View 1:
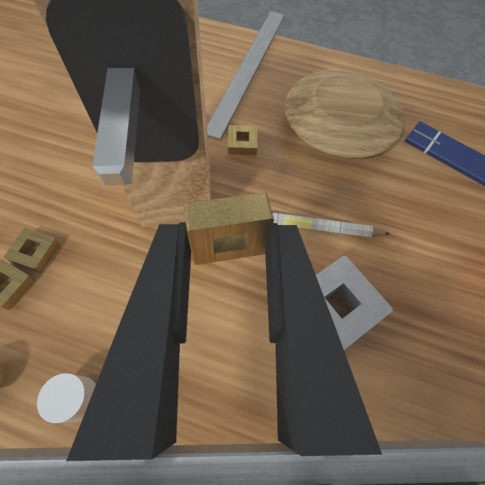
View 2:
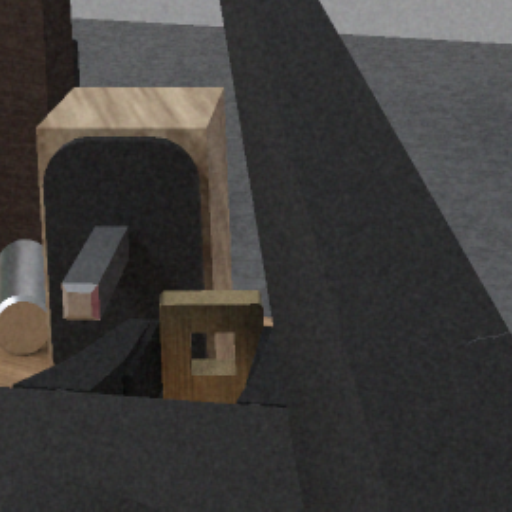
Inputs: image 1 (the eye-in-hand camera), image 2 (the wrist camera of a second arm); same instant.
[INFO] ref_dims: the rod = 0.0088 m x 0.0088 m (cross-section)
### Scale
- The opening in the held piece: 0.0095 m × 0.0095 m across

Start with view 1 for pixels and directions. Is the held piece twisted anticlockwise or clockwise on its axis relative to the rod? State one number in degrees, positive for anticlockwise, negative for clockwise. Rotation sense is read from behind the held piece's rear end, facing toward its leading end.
0
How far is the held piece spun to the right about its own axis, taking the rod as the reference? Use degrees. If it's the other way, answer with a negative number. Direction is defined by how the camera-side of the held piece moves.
0
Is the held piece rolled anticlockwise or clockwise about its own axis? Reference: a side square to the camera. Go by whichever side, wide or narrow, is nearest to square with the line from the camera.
Clockwise
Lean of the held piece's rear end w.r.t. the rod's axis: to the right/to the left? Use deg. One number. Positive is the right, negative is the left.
6
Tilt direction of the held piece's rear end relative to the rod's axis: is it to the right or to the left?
Right
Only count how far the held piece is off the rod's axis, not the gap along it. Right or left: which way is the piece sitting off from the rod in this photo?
right
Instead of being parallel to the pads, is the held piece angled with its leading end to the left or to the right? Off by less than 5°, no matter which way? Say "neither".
Left
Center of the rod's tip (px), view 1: [112, 179]
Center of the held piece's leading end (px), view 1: [226, 218]
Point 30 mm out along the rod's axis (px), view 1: [101, 275]
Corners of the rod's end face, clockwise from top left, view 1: [99, 174], [119, 173], [124, 185], [105, 185]
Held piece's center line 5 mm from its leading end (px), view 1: [228, 233]
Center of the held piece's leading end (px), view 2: [212, 338]
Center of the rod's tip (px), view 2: [79, 304]
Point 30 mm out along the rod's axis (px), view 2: [50, 358]
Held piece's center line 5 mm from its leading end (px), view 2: [212, 347]
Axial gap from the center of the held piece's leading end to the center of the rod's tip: 14.1 mm
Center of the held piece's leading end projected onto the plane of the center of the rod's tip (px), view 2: [218, 313]
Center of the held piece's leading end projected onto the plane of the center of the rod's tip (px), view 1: [223, 178]
